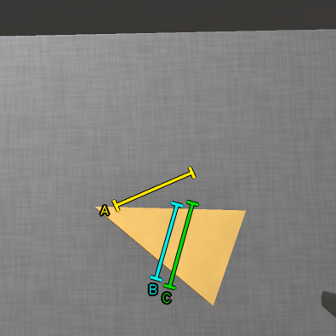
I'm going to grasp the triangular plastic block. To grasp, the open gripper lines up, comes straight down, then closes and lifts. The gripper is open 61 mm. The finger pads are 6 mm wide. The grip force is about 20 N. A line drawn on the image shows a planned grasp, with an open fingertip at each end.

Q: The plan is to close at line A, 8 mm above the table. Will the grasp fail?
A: Yes
